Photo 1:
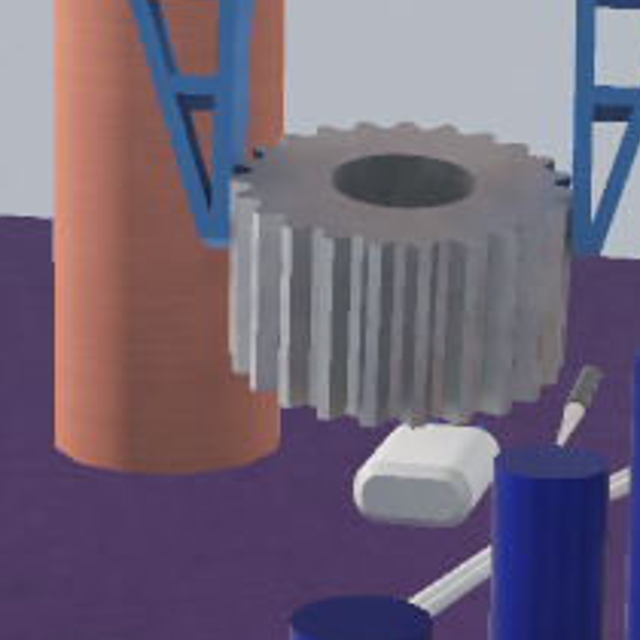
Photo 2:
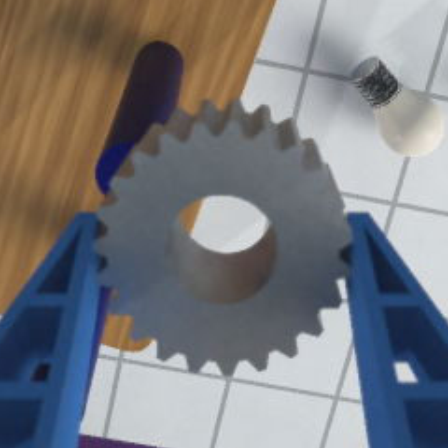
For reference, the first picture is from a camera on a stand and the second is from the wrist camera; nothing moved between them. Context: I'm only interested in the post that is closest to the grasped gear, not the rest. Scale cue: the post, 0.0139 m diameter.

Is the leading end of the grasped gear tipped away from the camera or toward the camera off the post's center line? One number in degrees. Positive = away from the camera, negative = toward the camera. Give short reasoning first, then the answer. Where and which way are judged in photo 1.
If it were straight, the grasped gear would be seen about 76° from end-on
It's seen about 65° from end-on
Its back end leans 76 - 65 = 11° toward the camera, so its leading end points away from the camera
Answer: 11

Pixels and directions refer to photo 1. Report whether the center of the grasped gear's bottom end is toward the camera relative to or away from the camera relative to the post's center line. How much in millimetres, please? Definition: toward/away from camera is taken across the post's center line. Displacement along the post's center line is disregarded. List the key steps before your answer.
Photo 1: leading end at (396, 351), post at (551, 461)
Photo 2: leading end at (226, 206), post at (130, 175)
Let g be the gap along the axis, d the offset away from photo 1's camera, and s the offset to the right in photo 1
s ≈ -18.6 mm
In photo 1 it looks 12.3 mm out along the axis: 0.96 g + 0.29 d + 0.01 s = 12.3
In photo 2 it looks 1.4 mm out along the axis: 0.45 g + 0.85 d + 0.26 s = 1.4
Solving: g = 12.8 mm, d = 0.5 mm
Answer: 0.5 mm away
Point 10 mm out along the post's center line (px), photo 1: (553, 380)
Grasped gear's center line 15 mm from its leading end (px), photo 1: (401, 234)
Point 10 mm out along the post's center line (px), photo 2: (124, 199)
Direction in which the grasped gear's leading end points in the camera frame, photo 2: [0.03, -0.08, 1.00]
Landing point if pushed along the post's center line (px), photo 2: (226, 174)
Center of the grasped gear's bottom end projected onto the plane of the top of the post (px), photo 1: (395, 457)

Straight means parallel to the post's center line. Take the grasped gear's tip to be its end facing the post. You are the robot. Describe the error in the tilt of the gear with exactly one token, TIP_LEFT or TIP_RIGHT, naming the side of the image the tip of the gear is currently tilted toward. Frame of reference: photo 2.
TIP_RIGHT
